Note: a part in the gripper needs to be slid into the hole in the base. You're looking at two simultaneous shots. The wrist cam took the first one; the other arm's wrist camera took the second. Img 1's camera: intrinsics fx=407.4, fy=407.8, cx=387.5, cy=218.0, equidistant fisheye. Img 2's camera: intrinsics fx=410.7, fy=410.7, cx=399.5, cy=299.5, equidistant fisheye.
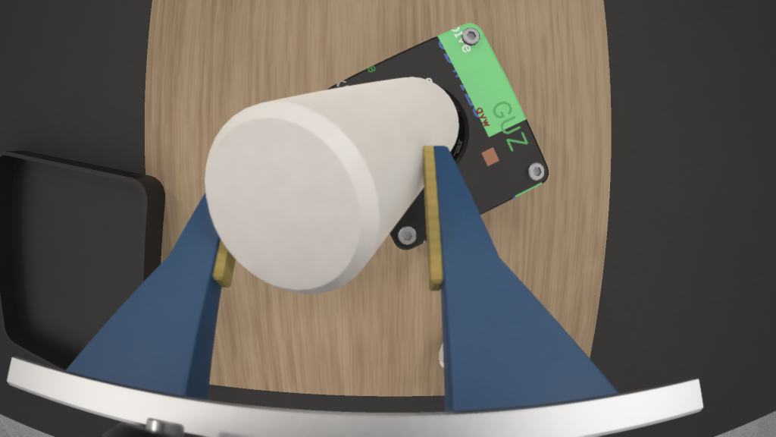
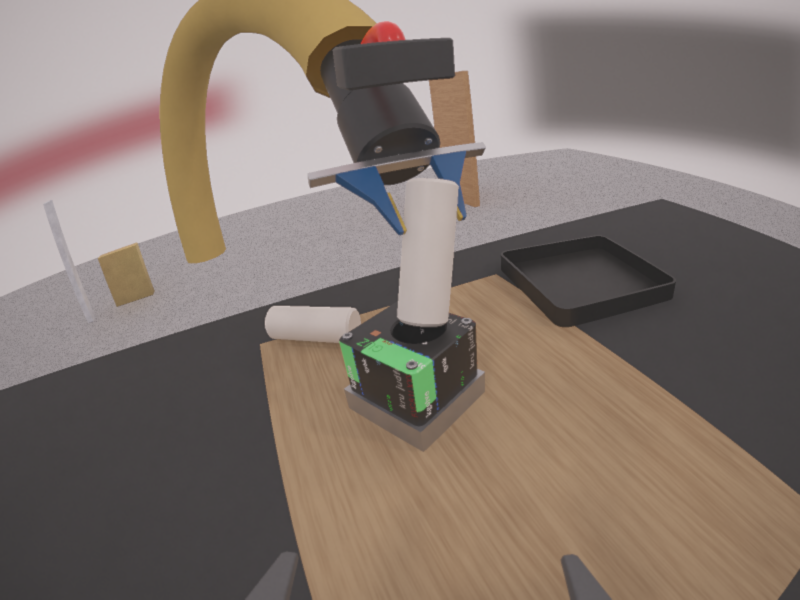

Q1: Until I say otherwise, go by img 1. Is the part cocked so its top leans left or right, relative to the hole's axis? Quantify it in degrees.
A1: left, 17 deg

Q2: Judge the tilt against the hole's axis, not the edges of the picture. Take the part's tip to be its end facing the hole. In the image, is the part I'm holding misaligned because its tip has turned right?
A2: Yes

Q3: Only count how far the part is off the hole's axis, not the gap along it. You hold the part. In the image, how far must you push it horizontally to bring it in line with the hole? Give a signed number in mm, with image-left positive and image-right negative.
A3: -2 mm

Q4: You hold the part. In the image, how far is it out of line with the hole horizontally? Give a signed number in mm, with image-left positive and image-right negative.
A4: +2 mm

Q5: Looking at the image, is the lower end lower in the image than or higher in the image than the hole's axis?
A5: higher

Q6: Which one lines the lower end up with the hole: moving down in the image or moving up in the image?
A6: down

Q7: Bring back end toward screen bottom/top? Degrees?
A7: Toward screen top, 13°

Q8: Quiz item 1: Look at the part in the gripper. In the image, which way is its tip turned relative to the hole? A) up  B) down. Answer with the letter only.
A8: A
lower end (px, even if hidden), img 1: [413, 123]
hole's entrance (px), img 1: [418, 131]
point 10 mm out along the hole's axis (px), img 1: [420, 129]
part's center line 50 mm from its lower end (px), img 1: [359, 155]
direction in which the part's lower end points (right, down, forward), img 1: [0.30, -0.36, 0.88]
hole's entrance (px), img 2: [418, 327]
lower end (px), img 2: [422, 321]
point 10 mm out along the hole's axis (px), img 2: [416, 313]
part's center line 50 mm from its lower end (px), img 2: [428, 239]
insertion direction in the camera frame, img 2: [0.13, 0.88, 0.46]
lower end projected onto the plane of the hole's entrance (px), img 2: [423, 328]
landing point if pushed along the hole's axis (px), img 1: [412, 124]

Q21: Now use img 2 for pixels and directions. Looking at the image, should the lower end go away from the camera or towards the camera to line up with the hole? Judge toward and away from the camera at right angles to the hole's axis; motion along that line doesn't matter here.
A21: away

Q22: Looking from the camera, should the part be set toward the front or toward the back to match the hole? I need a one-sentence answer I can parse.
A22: It should be set toward the back.

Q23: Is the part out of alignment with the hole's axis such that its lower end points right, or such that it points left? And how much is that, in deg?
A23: left, 11 deg

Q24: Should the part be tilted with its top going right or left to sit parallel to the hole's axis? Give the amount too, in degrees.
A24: left, 11 deg
